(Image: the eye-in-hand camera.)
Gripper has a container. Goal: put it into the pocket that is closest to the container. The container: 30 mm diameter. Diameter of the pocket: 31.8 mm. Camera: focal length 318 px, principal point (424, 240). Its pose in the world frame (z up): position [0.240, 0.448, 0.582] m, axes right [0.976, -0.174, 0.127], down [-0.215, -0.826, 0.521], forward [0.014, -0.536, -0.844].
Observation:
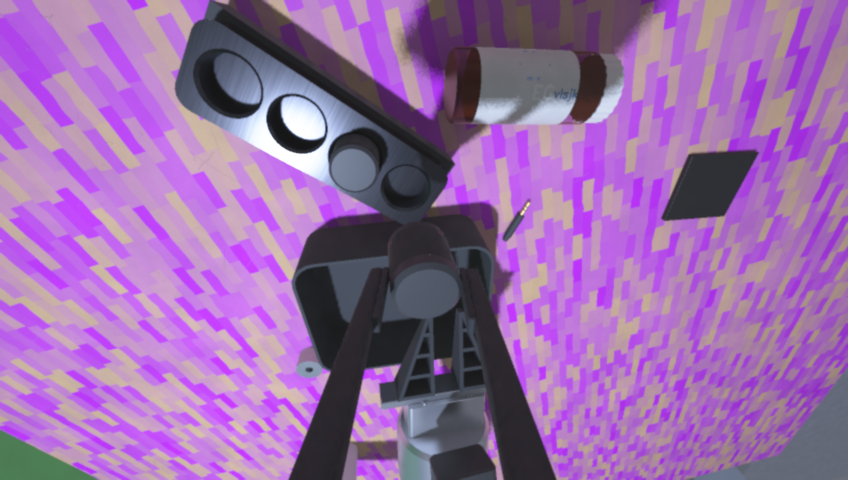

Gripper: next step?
It's lined up and straight, so guide it straight in.
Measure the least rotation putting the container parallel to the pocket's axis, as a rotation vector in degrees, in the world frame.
[0, 0, 0]
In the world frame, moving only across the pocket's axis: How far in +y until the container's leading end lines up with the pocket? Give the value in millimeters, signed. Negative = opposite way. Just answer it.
0.1
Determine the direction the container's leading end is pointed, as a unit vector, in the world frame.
[0.00, -0.01, -1.00]
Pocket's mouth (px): (406, 188)
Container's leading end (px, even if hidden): (417, 245)
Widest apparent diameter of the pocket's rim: 45 px
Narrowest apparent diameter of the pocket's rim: 42 px
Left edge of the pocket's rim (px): (383, 193)
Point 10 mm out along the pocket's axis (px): (407, 194)
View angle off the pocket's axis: 23 degrees
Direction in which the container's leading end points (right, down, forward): [-0.13, -0.51, 0.85]
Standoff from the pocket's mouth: 74.2 mm
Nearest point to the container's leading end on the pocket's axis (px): (417, 245)
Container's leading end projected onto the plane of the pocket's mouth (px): (405, 189)
